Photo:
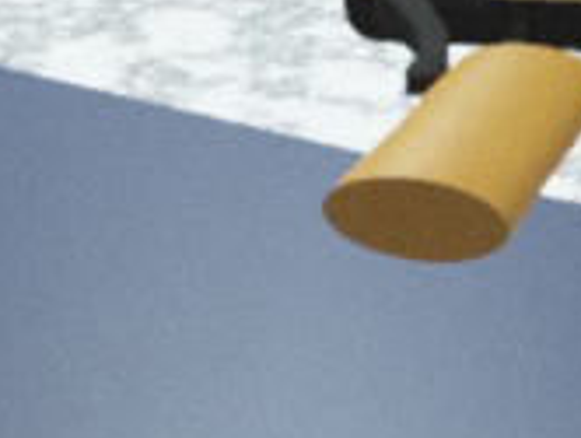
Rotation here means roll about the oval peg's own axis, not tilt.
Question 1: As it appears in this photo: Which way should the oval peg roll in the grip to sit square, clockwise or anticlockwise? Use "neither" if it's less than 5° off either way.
neither

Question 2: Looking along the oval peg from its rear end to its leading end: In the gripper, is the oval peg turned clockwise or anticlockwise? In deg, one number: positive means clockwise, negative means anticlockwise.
-4

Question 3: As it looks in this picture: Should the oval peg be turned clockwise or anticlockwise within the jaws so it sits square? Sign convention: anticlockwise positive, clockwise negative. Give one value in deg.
+4

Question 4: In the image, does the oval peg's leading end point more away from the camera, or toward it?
Toward

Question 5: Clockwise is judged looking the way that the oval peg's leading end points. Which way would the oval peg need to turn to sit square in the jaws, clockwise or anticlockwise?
Clockwise
